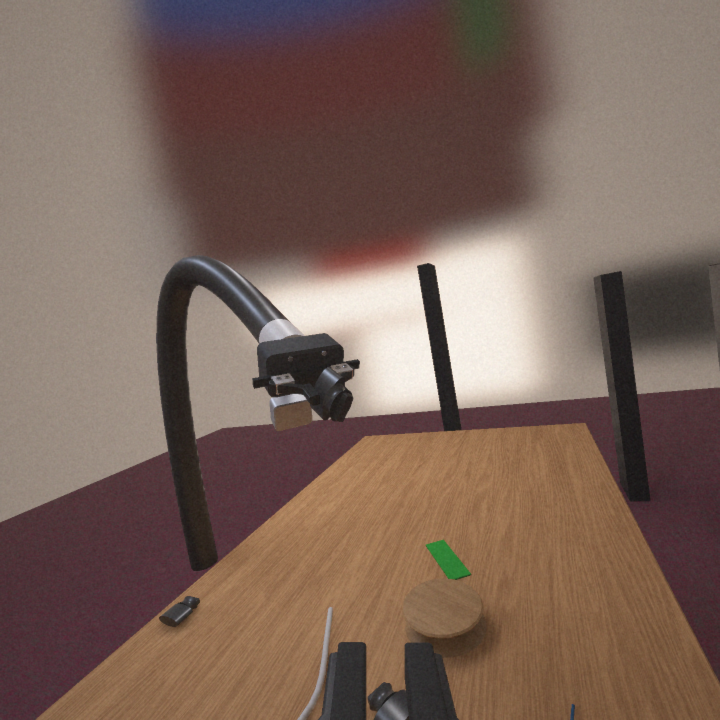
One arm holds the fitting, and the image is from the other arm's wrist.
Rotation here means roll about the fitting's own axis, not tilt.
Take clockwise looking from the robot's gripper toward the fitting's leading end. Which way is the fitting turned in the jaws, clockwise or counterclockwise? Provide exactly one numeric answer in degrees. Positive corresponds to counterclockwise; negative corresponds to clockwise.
+27

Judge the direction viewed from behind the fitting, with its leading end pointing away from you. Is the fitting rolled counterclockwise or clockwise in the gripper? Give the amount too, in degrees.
Counterclockwise, 27 degrees
